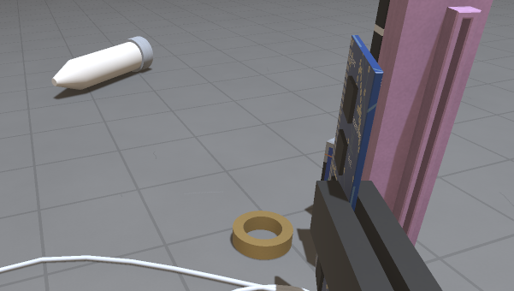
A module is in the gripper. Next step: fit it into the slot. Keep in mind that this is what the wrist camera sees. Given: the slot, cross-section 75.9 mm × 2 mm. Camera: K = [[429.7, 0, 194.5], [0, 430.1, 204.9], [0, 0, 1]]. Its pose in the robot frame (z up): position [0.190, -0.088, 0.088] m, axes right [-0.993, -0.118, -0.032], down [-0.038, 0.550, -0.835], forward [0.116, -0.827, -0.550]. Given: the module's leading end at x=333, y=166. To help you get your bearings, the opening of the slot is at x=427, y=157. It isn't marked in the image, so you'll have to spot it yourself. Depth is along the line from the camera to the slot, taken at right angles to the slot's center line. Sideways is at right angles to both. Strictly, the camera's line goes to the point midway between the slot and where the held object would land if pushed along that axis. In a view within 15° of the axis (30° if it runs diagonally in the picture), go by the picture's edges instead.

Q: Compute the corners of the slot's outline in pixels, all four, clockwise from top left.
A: x=462, y=24, x=470, y=24, x=401, y=253, x=395, y=253
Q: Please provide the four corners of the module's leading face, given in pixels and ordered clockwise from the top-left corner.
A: x=350, y=41, x=356, y=41, x=320, y=258, x=315, y=258
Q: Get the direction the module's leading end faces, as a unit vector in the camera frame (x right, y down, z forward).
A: [0.16, -0.55, 0.82]
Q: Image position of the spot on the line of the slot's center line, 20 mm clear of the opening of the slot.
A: x=458, y=192
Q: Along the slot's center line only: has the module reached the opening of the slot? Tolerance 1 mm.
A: Yes
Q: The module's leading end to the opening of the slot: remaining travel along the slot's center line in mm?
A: 0.2 mm
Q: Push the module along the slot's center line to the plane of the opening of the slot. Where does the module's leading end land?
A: x=332, y=166
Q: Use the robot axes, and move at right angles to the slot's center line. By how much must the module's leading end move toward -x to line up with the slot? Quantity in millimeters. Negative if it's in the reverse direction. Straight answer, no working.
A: 26.9
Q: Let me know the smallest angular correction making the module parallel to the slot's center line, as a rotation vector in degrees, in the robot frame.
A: [0, 0, 7]
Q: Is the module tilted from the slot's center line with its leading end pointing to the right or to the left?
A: Right
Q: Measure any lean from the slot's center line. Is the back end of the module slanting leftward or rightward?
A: It slants leftward.
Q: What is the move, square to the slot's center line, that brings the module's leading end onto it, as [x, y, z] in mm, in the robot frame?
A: [-26.9, -2.0, 2.9]
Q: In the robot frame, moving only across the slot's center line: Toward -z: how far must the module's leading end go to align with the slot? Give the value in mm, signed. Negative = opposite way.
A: -2.9
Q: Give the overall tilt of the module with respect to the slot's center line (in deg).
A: 7 degrees
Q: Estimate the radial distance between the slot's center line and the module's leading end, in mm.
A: 27.1 mm
